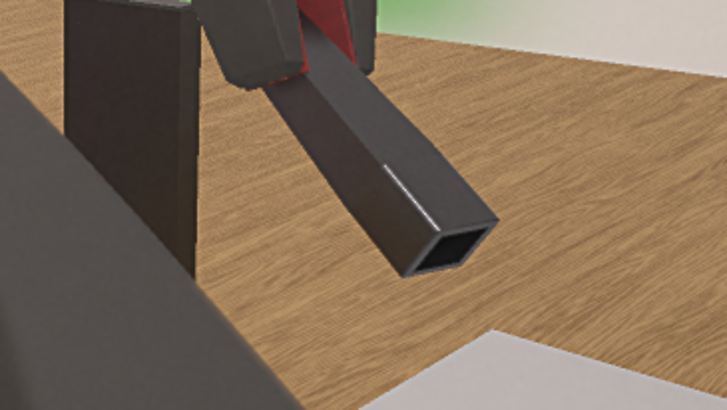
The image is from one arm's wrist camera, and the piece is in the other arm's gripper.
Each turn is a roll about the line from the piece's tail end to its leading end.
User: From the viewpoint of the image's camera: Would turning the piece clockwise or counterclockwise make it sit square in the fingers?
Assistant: Clockwise

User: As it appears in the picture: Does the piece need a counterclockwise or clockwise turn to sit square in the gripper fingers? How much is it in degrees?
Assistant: 16° clockwise

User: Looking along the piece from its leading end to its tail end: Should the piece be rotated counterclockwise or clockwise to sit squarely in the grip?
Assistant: Clockwise

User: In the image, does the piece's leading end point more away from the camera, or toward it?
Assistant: Toward
